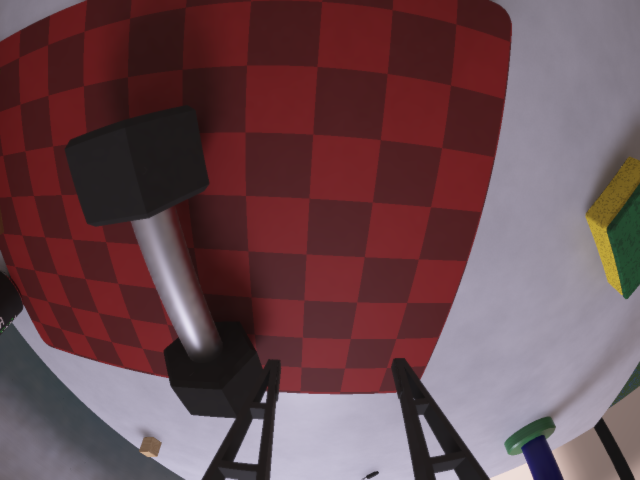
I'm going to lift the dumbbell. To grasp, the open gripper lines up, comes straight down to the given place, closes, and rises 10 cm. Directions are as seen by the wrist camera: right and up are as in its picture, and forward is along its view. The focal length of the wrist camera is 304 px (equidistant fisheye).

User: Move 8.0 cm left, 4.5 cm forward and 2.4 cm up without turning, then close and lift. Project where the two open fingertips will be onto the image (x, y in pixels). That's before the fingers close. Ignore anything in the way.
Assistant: (154, 281) and (225, 285)

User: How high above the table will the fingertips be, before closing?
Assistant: 2.5 cm

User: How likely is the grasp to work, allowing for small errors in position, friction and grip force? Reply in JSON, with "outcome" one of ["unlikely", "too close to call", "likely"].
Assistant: {"outcome": "too close to call"}

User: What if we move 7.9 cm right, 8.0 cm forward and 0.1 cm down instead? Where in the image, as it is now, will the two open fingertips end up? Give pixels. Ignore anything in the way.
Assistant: (415, 314) and (472, 311)

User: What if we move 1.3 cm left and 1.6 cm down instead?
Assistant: (251, 397) and (358, 399)

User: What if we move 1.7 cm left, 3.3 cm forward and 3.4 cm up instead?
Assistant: (253, 270) and (344, 271)

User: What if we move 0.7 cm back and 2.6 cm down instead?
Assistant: (281, 427) and (390, 425)

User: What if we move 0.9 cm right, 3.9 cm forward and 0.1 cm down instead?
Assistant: (308, 336) and (392, 335)

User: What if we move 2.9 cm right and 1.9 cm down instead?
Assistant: (354, 405) and (452, 396)

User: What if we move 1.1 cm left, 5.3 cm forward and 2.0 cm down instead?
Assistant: (275, 359) and (351, 360)

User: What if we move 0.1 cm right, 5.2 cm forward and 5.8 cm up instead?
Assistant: (293, 221) and (374, 222)
